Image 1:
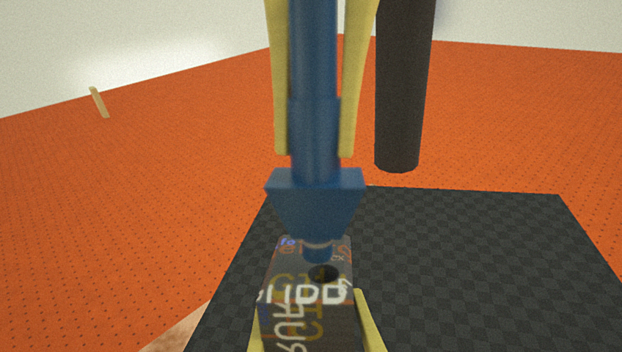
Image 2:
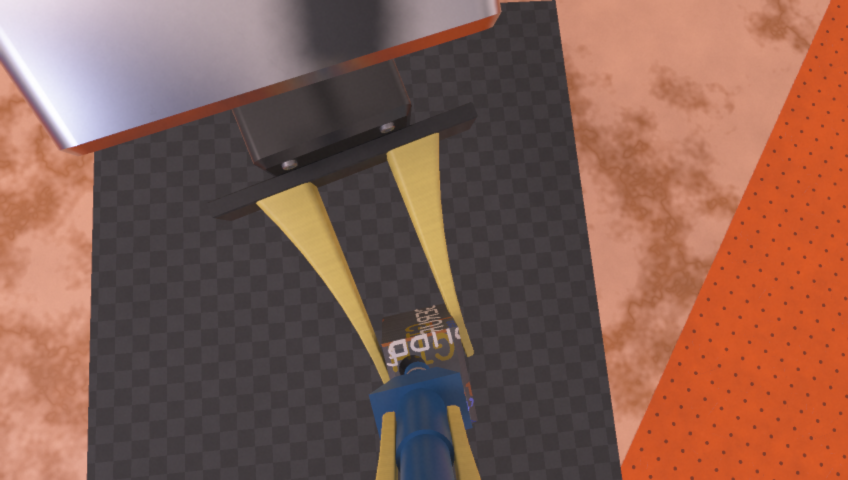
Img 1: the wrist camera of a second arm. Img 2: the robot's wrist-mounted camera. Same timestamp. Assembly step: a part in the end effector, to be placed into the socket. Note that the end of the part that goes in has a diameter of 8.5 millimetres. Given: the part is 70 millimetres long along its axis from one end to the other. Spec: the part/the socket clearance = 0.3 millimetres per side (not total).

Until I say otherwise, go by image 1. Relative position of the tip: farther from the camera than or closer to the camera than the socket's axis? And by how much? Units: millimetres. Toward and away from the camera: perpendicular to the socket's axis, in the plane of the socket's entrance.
closer, 0.2 mm

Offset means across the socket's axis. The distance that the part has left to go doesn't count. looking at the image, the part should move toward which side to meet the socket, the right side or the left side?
the right side
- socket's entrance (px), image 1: [323, 273]
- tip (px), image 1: [317, 255]
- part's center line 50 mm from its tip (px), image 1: [313, 65]
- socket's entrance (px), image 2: [412, 368]
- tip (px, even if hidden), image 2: [417, 374]
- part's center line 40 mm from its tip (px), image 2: [424, 449]
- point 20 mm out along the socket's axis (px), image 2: [417, 396]
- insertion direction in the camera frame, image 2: [-0.09, -0.10, 0.99]
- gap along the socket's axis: 6.4 mm
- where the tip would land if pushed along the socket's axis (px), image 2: [416, 366]
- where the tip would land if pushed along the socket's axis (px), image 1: [318, 274]
